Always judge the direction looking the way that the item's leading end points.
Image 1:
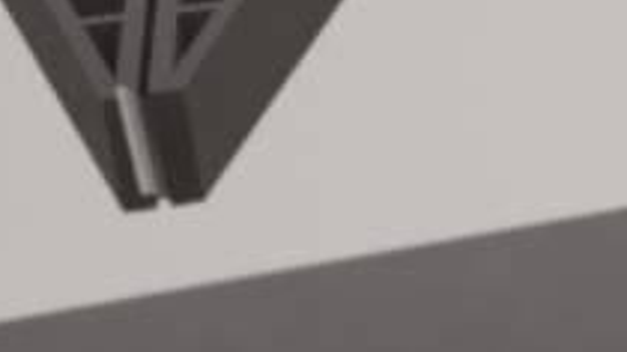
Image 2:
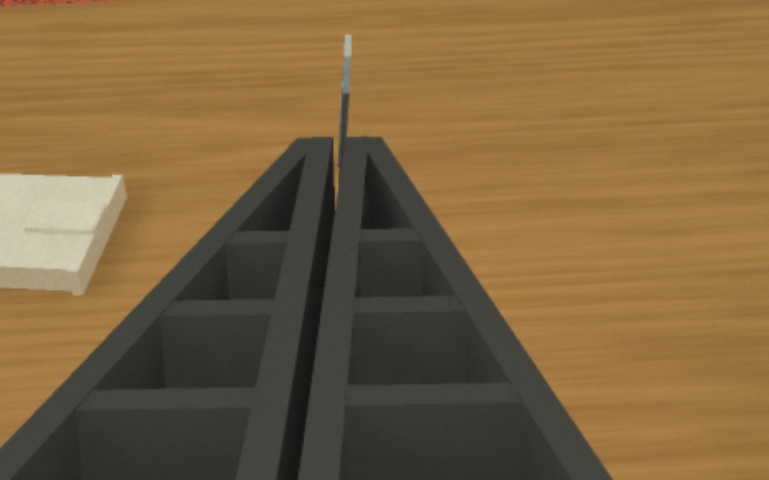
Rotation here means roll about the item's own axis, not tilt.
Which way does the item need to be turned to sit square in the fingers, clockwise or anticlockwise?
anticlockwise

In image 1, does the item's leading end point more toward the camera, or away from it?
toward
